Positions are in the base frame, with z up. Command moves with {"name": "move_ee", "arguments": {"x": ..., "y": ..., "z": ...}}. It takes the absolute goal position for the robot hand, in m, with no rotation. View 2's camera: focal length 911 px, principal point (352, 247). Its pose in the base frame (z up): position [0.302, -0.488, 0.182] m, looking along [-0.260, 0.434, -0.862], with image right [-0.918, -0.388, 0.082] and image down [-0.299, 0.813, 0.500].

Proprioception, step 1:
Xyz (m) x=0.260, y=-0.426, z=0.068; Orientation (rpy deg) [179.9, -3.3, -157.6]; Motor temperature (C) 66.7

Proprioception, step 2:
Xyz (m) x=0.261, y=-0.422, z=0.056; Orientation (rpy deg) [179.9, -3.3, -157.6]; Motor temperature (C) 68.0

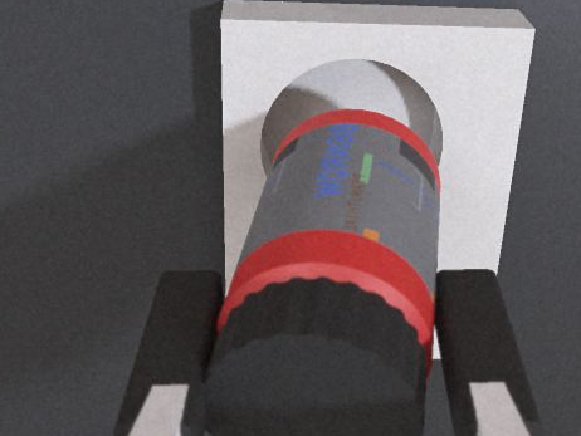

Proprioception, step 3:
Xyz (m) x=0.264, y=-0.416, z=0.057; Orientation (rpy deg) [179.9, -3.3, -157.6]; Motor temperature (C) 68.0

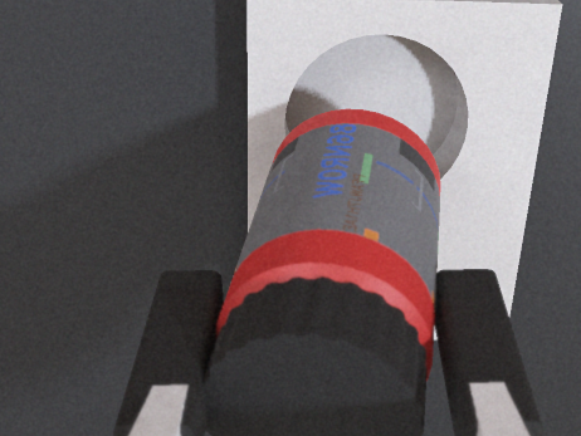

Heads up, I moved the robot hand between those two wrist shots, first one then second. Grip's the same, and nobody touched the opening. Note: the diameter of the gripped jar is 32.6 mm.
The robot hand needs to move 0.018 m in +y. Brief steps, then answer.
Now at x=0.264, y=-0.416, z=0.057
Move by x=0.000, y=0.018, z=0.000
x: 0.264 + 0.000 = 0.264
y: -0.416 + 0.018 = -0.398
z: 0.057 + 0.000 = 0.057
Answer: {"name": "move_ee", "arguments": {"x": 0.264, "y": -0.398, "z": 0.057}}
